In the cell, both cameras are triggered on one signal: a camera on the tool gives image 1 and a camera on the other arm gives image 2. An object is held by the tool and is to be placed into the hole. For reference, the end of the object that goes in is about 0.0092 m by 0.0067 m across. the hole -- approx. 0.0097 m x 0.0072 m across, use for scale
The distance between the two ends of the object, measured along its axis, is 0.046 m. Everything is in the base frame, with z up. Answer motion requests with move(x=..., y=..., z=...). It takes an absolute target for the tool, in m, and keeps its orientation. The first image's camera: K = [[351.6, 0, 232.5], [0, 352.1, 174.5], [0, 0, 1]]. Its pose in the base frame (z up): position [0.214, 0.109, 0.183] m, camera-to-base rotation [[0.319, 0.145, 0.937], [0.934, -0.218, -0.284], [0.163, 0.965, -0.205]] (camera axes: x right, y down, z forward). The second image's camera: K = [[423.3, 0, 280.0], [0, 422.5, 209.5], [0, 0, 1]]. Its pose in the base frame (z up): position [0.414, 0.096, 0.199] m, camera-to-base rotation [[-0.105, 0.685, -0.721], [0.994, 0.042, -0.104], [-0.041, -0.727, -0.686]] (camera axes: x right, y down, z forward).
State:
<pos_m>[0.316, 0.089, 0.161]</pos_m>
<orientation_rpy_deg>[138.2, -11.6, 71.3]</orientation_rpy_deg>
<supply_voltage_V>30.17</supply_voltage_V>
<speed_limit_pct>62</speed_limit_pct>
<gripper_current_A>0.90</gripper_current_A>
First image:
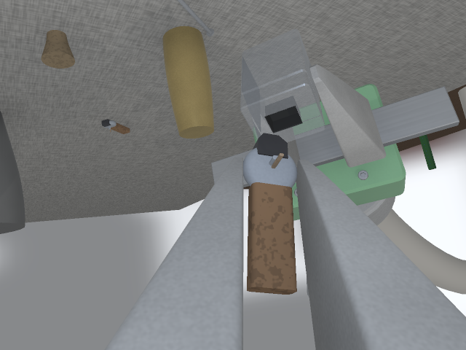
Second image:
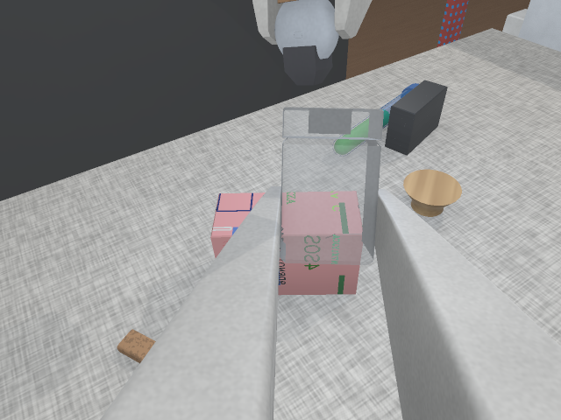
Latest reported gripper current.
0.90 A
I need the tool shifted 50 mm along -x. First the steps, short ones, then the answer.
Now at [0.316, 0.089, 0.161]
Move by [-0.050, 0.000, 0.000]
x: 0.316 - 0.050 = 0.266
y: 0.089 + 0.000 = 0.089
z: 0.161 + 0.000 = 0.161
So: move(x=0.266, y=0.089, z=0.161)
